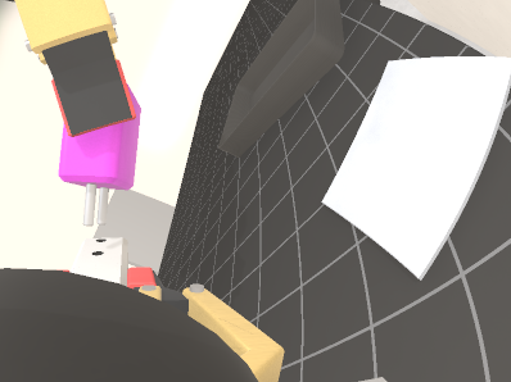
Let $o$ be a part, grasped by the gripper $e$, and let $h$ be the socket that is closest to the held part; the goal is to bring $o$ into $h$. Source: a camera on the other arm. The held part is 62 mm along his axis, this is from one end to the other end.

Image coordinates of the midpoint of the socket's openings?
(99, 246)
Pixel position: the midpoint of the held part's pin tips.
(95, 225)
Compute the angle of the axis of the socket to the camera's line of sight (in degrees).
71°
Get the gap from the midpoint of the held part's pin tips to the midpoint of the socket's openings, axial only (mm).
11.9 mm
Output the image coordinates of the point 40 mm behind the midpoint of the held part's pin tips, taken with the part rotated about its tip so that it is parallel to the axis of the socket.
(90, 135)
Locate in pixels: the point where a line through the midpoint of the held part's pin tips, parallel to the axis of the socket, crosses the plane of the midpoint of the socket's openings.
(96, 249)
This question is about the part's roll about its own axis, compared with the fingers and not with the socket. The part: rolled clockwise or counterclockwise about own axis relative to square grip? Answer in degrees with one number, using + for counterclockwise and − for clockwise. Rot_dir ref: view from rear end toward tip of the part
-13
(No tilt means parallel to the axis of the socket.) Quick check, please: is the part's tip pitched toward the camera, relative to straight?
Yes
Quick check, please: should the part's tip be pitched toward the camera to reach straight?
No
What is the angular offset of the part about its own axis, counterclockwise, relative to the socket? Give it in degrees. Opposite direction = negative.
-12
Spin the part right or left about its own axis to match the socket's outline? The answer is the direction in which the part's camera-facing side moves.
right
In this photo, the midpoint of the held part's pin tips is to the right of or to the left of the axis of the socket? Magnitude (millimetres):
left, 1.4 mm
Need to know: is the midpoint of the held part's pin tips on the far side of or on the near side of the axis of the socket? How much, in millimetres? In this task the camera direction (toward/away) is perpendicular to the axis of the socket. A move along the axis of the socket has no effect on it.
near side, 4.7 mm
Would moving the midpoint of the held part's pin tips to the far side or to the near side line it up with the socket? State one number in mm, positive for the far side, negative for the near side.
4.7
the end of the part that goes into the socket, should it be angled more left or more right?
right
